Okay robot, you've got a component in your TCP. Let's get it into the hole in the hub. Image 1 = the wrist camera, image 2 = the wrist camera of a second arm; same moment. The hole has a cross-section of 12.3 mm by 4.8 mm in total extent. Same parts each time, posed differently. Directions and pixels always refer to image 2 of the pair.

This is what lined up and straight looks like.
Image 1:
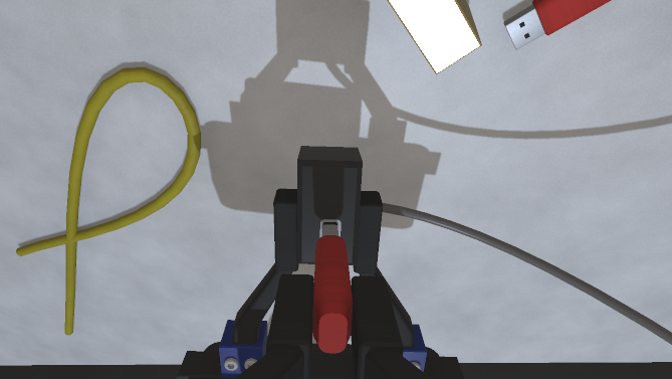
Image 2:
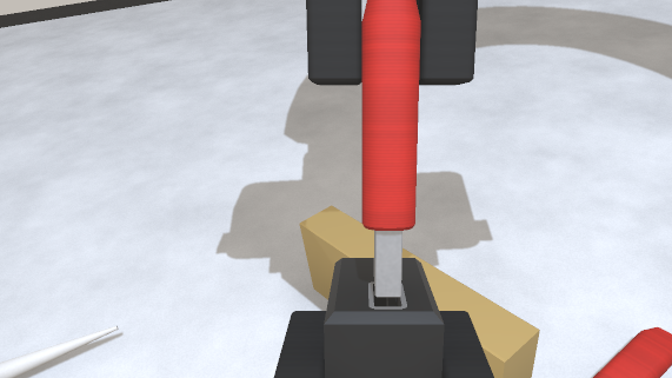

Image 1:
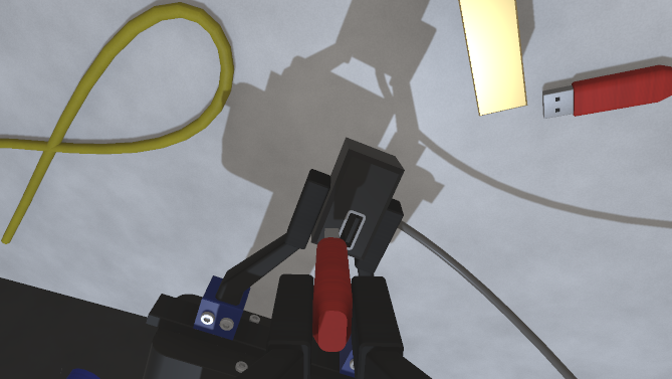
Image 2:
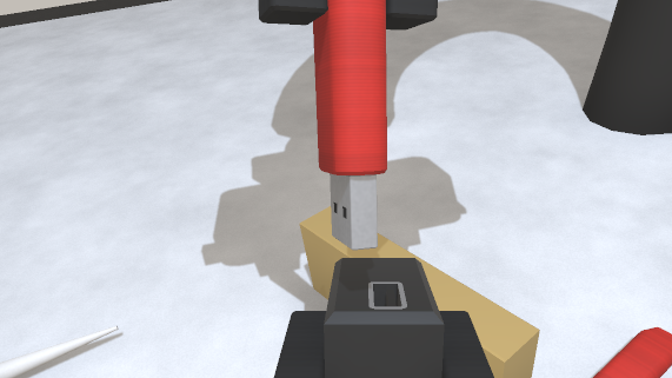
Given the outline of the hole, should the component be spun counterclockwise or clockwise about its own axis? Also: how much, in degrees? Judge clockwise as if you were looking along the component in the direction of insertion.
clockwise, 19°

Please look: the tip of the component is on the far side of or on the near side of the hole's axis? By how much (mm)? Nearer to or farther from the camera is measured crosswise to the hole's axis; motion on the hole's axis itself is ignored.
near side, 3 mm

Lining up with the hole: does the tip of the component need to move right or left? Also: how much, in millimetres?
right, 6 mm

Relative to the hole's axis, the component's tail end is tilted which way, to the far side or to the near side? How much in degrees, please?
far side, 2°

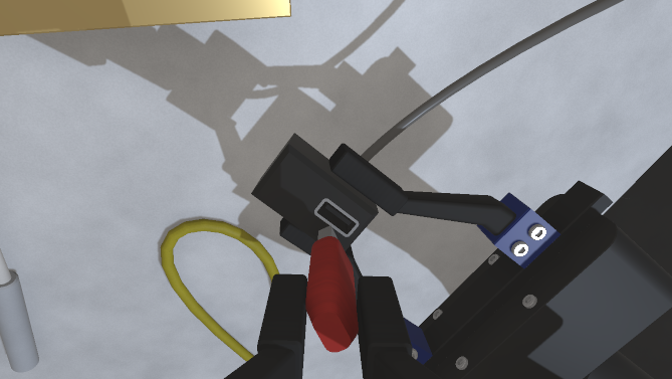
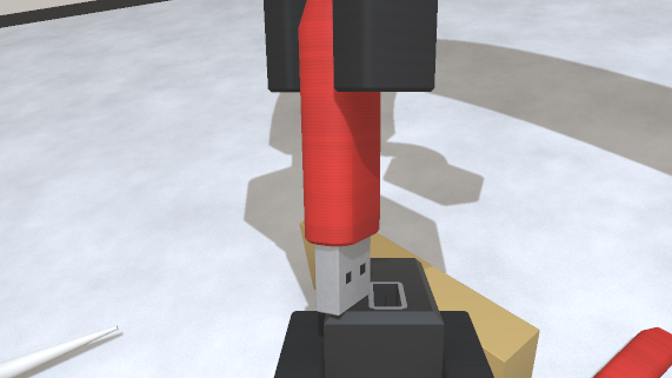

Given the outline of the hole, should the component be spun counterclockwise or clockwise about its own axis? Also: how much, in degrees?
counterclockwise, 26°

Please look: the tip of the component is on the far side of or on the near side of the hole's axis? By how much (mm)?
near side, 4 mm

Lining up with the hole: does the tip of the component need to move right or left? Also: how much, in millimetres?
right, 8 mm

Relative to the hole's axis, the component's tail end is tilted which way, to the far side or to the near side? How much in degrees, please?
0°
